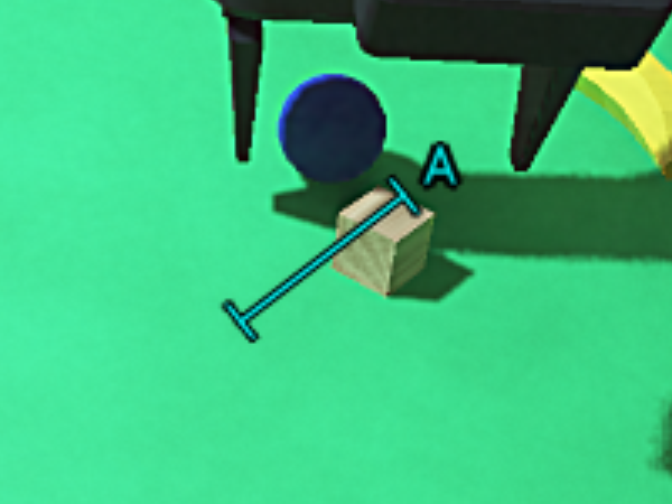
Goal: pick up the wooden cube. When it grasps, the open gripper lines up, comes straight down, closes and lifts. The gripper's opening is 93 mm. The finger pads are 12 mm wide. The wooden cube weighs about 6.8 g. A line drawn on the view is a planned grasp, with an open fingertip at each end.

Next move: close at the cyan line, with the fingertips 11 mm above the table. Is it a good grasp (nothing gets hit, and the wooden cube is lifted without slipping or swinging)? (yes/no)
yes
